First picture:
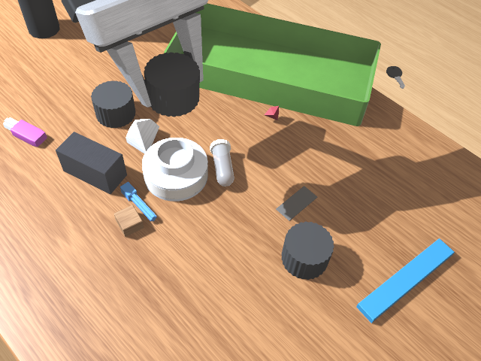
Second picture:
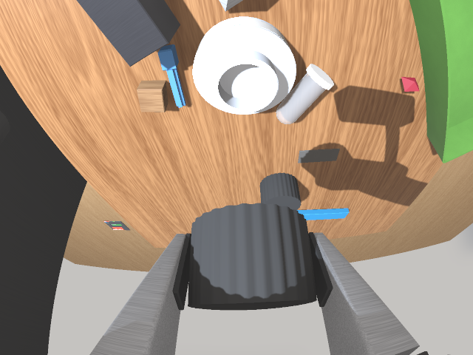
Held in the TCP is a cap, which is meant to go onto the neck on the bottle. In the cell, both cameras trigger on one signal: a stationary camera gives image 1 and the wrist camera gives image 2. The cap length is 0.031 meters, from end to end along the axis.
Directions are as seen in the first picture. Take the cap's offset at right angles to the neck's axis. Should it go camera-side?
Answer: No.

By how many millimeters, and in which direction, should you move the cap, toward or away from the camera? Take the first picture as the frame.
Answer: 8.7 mm away from the camera

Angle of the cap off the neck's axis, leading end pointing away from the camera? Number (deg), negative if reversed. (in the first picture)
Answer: 1

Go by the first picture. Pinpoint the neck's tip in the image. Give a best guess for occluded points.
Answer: (174, 152)

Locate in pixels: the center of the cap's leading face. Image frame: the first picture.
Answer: (173, 97)

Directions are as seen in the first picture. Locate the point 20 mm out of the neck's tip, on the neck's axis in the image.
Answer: (172, 139)

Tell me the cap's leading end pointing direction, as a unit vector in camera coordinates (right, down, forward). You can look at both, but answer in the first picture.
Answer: [-0.08, 0.57, 0.82]

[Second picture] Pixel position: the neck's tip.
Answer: (245, 88)

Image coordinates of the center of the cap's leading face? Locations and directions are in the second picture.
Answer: (249, 229)

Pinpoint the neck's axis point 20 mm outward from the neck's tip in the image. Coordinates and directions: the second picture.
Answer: (246, 107)

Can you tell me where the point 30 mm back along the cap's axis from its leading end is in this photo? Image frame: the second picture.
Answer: (252, 303)

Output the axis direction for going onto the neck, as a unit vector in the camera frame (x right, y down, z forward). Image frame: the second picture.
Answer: [-0.01, -0.81, 0.59]

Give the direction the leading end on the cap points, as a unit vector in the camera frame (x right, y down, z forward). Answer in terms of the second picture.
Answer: [-0.02, -0.83, 0.56]

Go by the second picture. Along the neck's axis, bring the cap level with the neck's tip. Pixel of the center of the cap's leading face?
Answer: (243, 100)

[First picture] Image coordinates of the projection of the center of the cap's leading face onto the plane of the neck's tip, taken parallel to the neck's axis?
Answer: (178, 158)

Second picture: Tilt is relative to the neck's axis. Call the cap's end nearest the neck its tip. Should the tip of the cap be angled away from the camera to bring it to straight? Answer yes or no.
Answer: yes

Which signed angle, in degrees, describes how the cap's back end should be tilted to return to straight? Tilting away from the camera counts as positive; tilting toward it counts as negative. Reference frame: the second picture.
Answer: -2°
